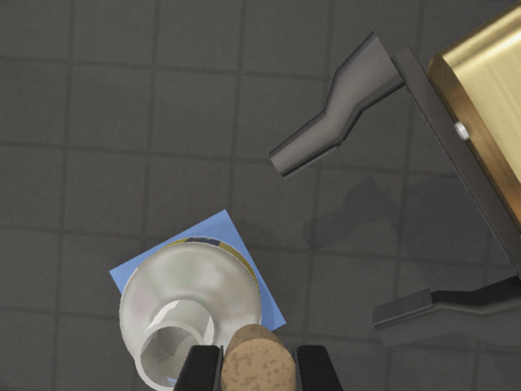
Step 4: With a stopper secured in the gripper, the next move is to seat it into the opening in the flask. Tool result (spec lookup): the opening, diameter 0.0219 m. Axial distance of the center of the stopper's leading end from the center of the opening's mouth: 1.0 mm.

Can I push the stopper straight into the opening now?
Not yet. Swing the stopper's rear end 2.1° left and 5.3° away from the camera, pivoting on its leading end. Move the stopper 28 mm left and 9 mm away from the camera. Then push it straight in.
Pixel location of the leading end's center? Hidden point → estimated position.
(252, 348)
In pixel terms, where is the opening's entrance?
(171, 356)
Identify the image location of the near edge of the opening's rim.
(177, 326)
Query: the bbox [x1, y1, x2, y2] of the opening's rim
[140, 326, 201, 387]
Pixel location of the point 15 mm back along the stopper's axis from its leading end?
(256, 365)
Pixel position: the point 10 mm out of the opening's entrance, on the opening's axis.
(164, 370)
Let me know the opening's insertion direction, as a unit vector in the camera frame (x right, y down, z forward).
[-0.04, 0.00, 1.00]
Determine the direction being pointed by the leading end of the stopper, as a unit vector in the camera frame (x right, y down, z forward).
[-0.09, 0.08, 0.99]
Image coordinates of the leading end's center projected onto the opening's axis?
(170, 358)
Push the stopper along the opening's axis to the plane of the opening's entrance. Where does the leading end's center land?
(252, 347)
